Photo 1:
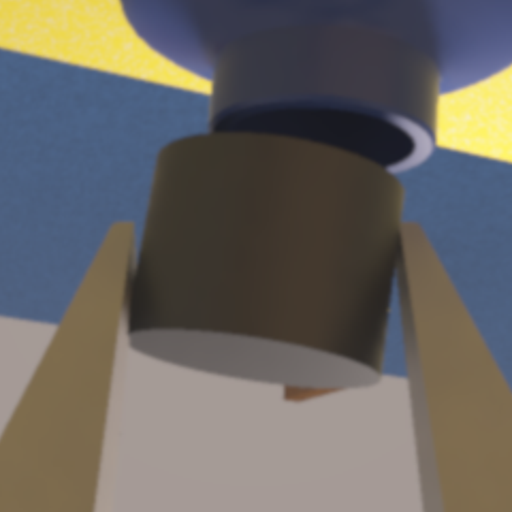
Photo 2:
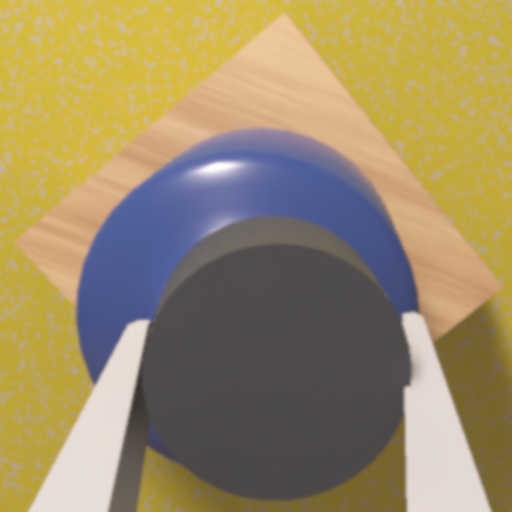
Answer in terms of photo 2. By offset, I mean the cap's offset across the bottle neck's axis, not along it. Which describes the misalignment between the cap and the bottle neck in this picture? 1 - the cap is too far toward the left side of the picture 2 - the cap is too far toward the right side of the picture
2
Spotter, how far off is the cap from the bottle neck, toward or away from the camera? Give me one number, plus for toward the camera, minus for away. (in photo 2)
+6.2 mm
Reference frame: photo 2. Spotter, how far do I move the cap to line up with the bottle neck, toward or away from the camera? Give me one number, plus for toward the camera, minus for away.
-6.2 mm
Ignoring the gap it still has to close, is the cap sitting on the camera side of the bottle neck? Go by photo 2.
Yes
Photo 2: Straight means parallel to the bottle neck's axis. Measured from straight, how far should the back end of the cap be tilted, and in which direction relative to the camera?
2°, away from the camera
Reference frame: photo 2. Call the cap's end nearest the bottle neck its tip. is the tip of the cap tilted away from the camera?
yes
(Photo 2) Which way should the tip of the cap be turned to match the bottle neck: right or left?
Right
